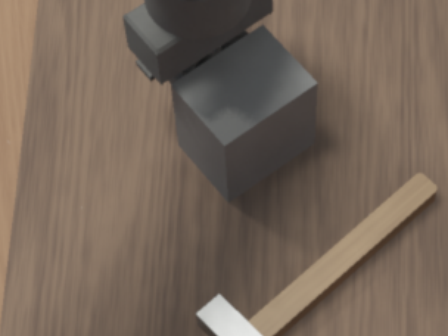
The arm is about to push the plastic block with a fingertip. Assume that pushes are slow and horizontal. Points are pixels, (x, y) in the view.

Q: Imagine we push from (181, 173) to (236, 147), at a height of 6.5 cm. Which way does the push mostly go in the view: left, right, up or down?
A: right

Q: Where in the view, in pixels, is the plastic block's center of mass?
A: (245, 115)

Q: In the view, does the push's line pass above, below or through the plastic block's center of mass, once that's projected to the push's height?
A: Below it

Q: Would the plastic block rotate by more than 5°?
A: Yes
